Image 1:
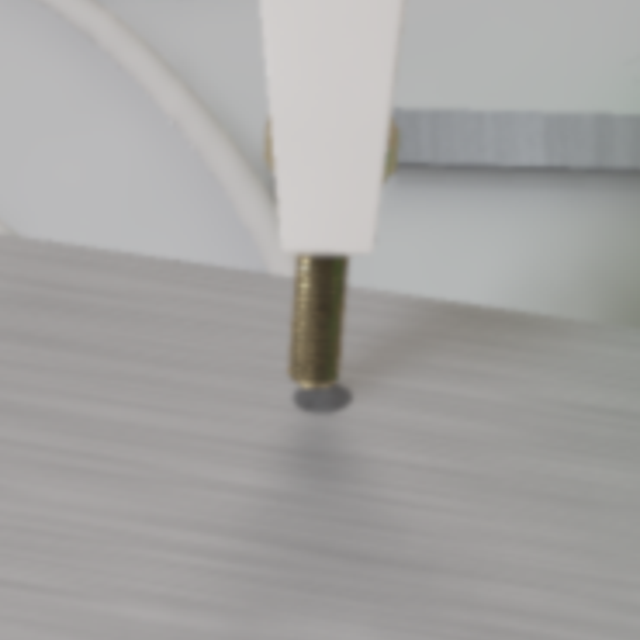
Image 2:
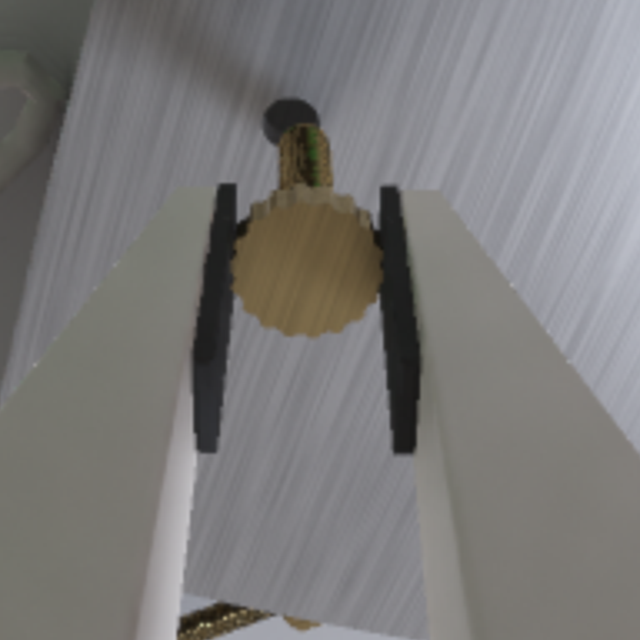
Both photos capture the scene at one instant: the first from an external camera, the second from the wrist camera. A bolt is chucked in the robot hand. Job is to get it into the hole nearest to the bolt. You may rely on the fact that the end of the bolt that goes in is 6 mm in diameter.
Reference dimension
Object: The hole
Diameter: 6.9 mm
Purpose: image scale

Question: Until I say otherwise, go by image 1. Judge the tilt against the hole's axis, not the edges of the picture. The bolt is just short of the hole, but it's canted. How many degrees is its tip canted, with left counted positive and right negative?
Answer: +5°
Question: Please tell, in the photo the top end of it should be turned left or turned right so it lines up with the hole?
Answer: left
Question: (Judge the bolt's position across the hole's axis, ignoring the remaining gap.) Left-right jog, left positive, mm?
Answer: -1.0 mm
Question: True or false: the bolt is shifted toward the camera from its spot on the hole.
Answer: True
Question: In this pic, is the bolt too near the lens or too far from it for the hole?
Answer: Too near
